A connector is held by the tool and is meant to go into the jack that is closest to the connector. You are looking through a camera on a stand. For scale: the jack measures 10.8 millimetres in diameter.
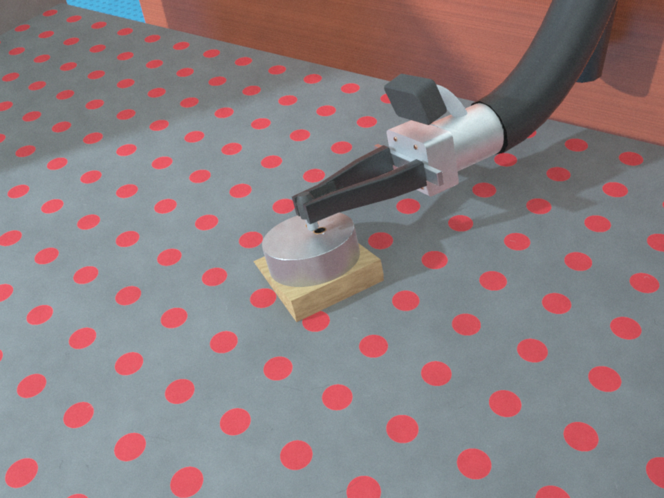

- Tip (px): [313, 229]
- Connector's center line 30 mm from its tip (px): [305, 199]
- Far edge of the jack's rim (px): [319, 227]
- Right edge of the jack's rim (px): [325, 229]
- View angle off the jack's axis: 62°
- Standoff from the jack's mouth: 3.9 mm
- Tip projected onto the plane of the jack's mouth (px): [314, 232]

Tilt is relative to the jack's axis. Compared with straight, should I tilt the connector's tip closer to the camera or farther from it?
Farther from the camera.

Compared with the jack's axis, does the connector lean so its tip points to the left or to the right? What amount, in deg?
Right, 2°

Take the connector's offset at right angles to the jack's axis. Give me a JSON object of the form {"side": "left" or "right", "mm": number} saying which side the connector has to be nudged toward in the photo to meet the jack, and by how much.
{"side": "right", "mm": 5.0}

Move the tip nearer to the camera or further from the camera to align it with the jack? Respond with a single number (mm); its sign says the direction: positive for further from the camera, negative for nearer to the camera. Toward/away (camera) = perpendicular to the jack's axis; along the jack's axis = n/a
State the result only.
+2.3

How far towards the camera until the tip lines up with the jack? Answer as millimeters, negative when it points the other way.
-2.3
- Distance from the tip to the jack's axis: 5.5 mm
